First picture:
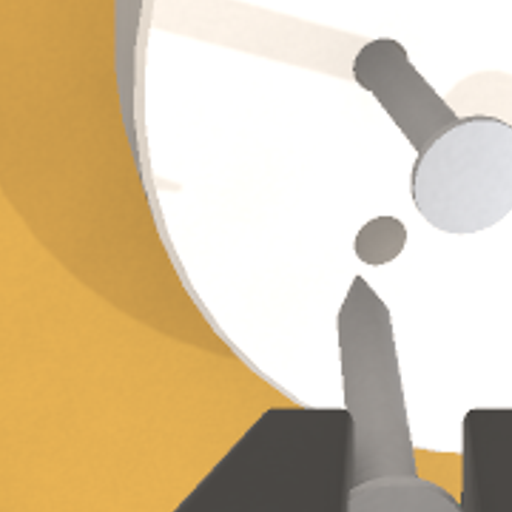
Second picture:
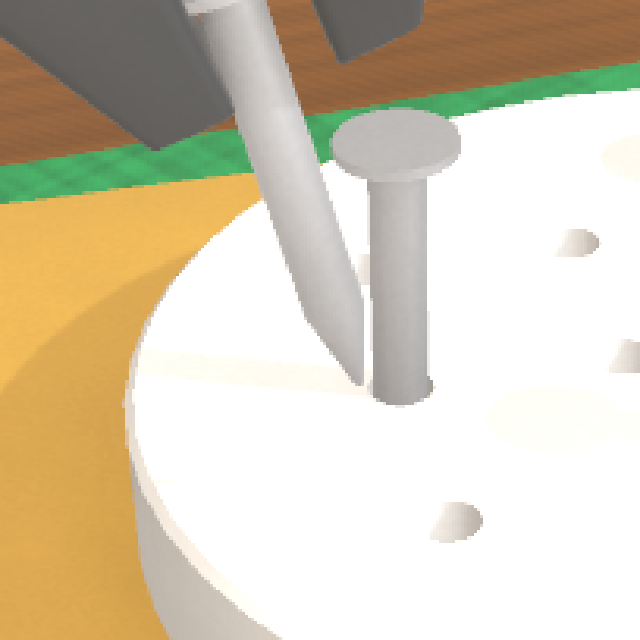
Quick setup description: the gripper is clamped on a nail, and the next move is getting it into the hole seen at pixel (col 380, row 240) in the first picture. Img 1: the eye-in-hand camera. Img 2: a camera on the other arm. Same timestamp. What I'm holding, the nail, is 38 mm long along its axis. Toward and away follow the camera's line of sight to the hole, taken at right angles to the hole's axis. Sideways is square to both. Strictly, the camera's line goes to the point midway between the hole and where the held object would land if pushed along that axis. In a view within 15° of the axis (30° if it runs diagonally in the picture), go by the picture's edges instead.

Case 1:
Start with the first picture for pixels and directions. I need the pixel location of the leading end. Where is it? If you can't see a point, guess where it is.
(358, 278)
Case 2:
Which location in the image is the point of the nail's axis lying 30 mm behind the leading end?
(384, 475)
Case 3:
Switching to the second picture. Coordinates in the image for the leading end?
(359, 383)
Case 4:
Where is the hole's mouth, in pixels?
(447, 520)
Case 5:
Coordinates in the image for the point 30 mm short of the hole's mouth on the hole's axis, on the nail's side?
(446, 214)
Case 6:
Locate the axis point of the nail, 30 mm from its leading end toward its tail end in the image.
(252, 65)
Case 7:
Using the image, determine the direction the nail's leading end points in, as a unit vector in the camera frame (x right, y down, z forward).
[0.31, 0.72, 0.62]
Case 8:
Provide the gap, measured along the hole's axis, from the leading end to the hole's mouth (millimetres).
12.4 mm
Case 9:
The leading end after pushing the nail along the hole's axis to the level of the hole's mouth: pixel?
(363, 502)
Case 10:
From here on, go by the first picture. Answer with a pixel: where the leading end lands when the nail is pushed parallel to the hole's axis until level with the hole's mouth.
(323, 216)
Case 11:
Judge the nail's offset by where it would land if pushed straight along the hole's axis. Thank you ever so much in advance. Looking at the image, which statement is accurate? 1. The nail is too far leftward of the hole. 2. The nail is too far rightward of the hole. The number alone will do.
1
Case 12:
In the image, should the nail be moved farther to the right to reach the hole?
Yes
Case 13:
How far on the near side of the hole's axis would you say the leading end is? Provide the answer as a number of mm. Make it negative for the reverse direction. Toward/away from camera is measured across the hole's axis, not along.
6.8
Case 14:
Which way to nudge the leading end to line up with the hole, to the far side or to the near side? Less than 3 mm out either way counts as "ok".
Far side
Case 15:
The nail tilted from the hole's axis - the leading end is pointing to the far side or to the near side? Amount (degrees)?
Far side, 10°
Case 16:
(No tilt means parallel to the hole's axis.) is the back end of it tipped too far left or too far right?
left
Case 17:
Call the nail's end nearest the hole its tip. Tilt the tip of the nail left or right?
Left
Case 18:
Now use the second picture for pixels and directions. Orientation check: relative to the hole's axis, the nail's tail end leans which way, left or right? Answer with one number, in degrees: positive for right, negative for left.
-14
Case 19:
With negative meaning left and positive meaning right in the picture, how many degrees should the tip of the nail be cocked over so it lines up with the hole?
-14°
